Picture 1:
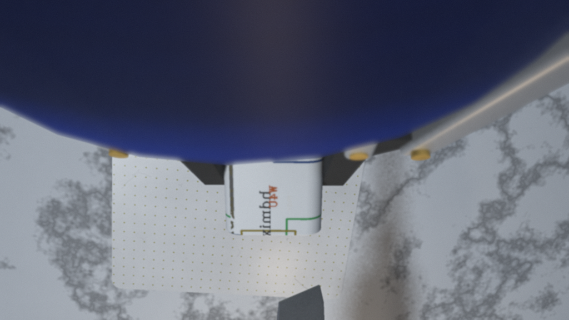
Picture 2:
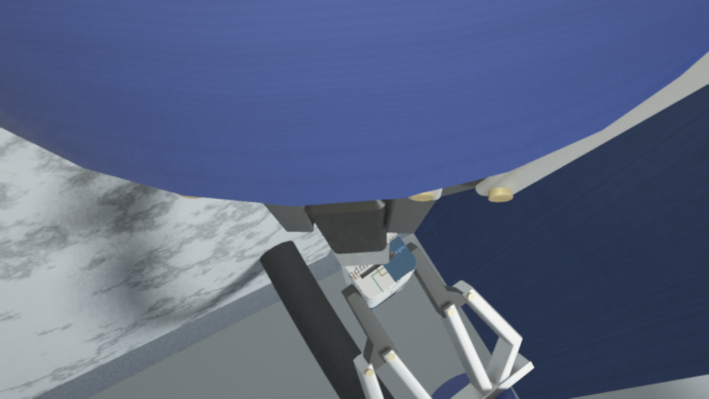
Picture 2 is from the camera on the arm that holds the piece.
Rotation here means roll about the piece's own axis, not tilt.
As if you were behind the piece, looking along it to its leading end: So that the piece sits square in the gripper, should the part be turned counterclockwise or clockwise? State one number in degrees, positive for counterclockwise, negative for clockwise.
-4
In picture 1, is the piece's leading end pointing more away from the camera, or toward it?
Toward
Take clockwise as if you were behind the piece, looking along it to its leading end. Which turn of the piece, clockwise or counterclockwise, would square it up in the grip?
Clockwise
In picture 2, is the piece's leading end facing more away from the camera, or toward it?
Away
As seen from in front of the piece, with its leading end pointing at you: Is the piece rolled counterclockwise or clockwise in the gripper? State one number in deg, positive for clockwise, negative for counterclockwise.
4
